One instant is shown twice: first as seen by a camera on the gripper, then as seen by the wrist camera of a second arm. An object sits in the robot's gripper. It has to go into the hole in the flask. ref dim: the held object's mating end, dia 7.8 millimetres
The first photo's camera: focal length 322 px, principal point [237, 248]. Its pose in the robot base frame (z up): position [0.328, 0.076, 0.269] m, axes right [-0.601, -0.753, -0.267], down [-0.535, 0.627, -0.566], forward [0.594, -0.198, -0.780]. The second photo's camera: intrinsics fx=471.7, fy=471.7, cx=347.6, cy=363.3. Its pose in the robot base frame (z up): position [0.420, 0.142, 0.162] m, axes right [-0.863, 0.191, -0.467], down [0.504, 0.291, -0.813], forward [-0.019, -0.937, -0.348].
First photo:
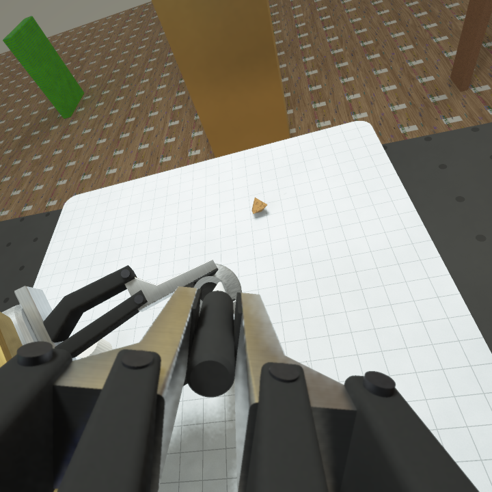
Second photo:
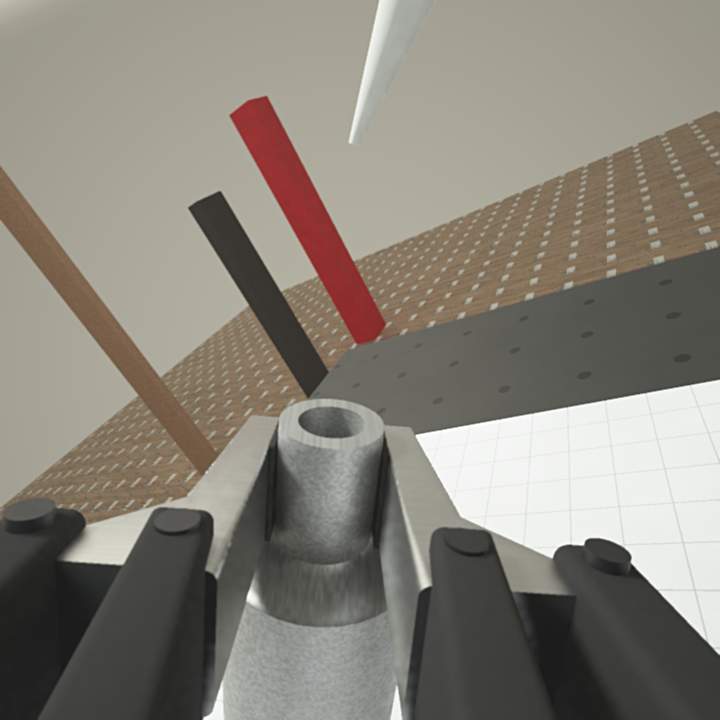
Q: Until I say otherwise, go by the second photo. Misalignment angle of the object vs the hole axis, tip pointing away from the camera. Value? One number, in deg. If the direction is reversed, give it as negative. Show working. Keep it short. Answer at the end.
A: If it were straight, the object would be seen about 95° from end-on
It's seen about 84° from end-on
Its back end leans 95 - 84 = 11° towards the camera, so its tip points away from the camera
Final answer: 11
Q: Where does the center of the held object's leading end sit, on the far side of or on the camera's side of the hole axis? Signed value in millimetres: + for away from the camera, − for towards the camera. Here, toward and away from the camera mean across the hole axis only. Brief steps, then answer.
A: Tip at [353, 144], hole at [332, 421]
Gap along the axis ≈ 44.1 mm
Pushed straight in, it lands at [331, 404]
Its miss has a component of 16.6 px away from the camera
Scale that way ≈ 2.51 px/mm
Offset = 16.6 / 2.51 = 6.6 mm
Final answer: 6.6
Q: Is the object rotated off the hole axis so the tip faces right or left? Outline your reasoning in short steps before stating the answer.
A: Tip at [353, 144]
10 mm back along its center line: [380, 72]
If it were straight, that would be at [360, 68]
The difference has a component of 19.9 px right
At about 6.96 px/mm, that's 19.9 / 6.96 = 2.9 mm
Its back end leans asin(2.9 / 10) = 17° that way, so its tip points left
Final answer: Left
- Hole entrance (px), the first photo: [210, 293]
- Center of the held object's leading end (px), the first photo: [220, 283]
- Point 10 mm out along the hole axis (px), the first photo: [209, 293]
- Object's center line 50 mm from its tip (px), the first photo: [213, 347]
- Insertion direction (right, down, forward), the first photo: [-0.05, 0.14, 0.99]
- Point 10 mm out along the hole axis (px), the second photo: [336, 367]
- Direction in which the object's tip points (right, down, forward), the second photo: [-0.37, 0.79, 0.50]
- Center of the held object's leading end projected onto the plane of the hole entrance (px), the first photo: [220, 286]
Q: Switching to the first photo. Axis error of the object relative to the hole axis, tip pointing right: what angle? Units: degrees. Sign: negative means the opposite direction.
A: 1
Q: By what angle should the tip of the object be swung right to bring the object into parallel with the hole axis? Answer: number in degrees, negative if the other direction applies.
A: -1
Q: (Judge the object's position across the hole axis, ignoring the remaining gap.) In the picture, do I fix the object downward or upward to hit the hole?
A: Fix it downward in the picture.
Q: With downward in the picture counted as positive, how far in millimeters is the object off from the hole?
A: -3.5 mm
